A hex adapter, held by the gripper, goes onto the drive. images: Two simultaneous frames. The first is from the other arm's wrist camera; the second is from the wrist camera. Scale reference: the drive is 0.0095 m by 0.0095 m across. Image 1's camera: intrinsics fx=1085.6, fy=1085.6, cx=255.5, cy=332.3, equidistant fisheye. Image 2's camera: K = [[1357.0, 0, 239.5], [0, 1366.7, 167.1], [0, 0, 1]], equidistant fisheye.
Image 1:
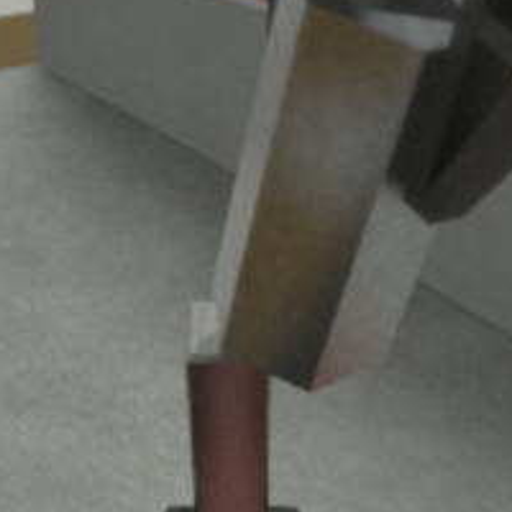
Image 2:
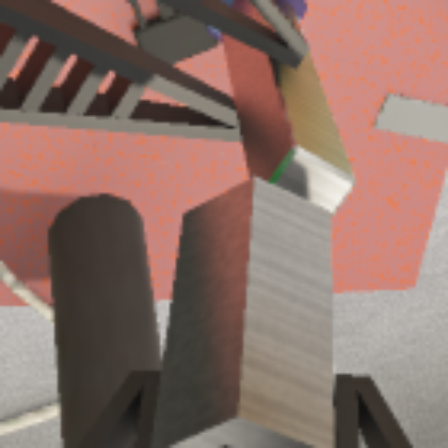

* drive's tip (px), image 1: x=227, y=327
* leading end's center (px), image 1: x=296, y=323
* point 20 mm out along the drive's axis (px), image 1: x=224, y=180
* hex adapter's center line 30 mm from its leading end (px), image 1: x=368, y=89
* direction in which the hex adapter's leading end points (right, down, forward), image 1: [-0.19, 0.69, 0.70]
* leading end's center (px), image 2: x=258, y=245
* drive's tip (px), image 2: x=306, y=195
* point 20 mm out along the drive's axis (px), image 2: x=327, y=275
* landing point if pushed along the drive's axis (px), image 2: x=256, y=234
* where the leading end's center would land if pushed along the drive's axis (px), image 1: x=296, y=342
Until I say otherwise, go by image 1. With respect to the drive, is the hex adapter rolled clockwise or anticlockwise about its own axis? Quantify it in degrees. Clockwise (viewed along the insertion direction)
anticlockwise, 6°
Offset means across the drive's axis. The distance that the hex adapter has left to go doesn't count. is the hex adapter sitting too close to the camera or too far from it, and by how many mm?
too close to the camera, 2.3 mm
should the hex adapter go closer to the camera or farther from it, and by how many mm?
farther from the camera, 2.3 mm
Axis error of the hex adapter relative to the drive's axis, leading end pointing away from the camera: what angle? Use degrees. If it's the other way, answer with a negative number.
1
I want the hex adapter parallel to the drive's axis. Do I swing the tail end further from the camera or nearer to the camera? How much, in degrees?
further, 1°
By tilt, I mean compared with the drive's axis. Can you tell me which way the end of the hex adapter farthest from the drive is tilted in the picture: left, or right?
Right
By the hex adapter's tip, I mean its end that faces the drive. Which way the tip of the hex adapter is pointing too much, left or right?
It points too much to the left.
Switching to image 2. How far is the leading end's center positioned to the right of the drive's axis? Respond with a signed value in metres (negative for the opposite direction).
-0.0069
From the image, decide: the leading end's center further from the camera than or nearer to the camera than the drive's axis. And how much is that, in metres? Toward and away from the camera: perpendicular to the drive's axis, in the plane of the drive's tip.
further, 0.0037 m
